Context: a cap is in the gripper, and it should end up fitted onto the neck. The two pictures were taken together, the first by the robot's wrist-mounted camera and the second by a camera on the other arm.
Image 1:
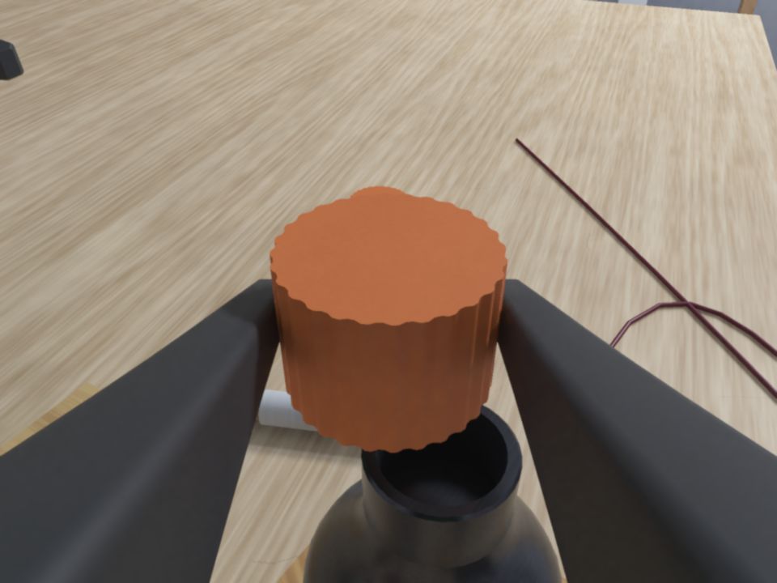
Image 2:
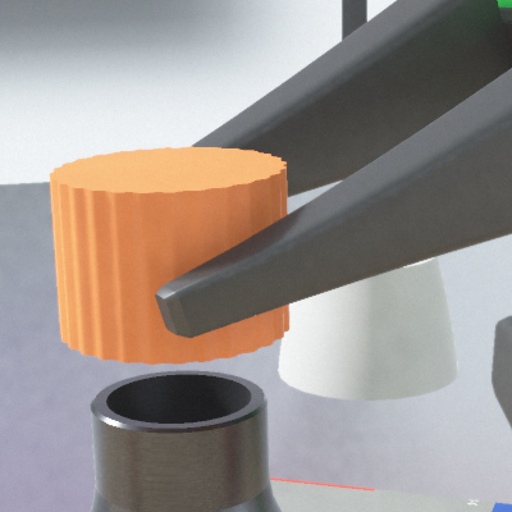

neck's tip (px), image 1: x=441, y=449
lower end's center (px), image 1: x=388, y=371
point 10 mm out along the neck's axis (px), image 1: x=444, y=412
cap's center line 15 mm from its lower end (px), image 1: x=388, y=304
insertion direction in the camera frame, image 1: [0.00, 0.80, 0.60]
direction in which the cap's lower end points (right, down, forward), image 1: [0.00, 0.80, 0.60]
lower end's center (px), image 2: x=175, y=327
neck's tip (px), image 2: x=178, y=397
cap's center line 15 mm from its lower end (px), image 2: x=171, y=236
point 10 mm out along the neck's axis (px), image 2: x=176, y=341
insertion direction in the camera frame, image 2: [0.04, 0.95, 0.30]
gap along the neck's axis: 15.8 mm
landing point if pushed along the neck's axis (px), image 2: x=179, y=420
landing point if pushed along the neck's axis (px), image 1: x=388, y=430

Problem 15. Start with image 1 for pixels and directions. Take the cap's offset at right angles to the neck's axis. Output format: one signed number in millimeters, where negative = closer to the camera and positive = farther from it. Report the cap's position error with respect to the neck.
3.9

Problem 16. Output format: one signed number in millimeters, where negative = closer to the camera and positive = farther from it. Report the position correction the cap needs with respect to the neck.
-3.9

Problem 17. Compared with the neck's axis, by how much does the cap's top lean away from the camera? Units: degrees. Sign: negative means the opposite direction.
0

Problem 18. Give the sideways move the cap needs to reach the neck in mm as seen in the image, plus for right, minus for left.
+10.2 mm
